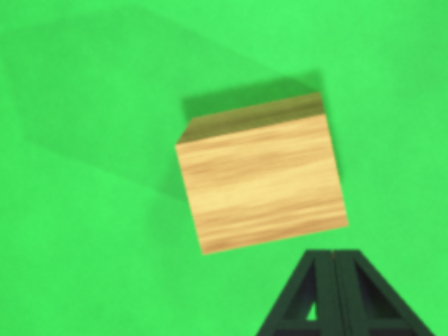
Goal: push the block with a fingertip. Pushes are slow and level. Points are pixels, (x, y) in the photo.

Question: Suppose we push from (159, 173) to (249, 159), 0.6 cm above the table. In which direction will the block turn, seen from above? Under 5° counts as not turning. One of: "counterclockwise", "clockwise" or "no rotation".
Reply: no rotation
